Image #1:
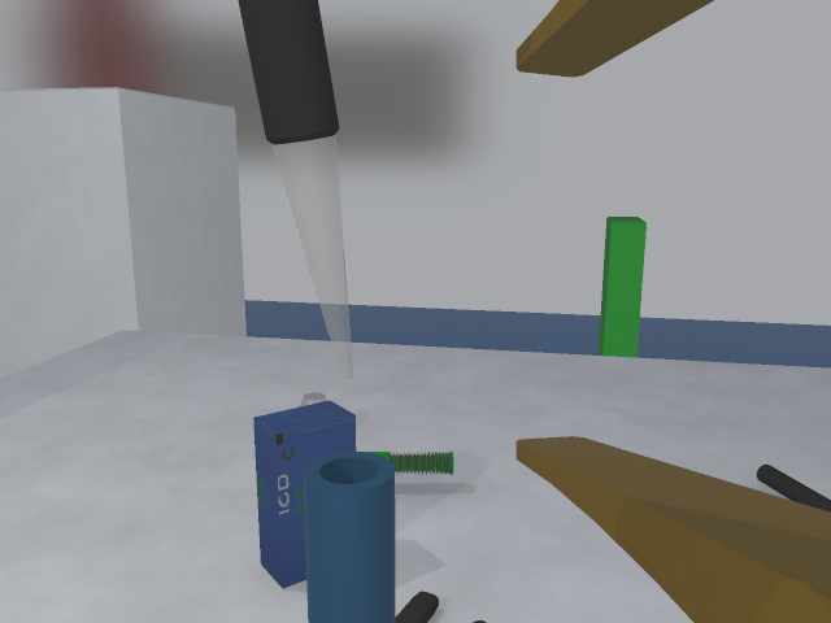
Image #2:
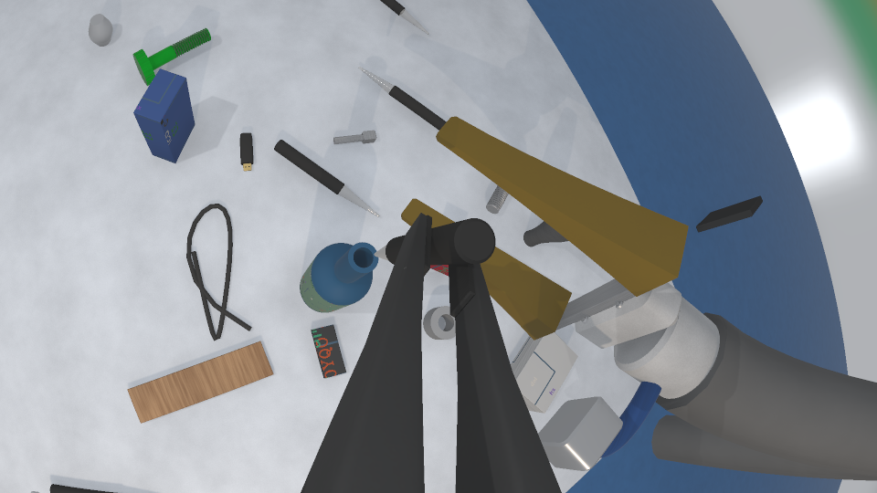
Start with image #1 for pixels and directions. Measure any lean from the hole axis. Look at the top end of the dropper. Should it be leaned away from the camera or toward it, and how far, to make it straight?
Away from the camera, 5 degrees

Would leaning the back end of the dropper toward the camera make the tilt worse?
Yes

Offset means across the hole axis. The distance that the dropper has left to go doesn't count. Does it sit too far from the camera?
No.

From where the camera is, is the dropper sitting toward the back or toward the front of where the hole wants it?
front

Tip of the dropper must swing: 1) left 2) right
1
